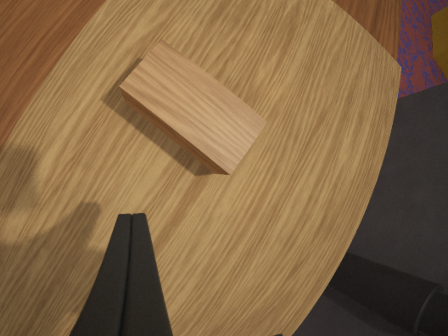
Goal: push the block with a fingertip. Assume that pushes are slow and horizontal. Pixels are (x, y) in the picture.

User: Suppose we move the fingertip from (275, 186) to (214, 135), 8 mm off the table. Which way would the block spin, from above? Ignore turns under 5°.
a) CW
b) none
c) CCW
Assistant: b
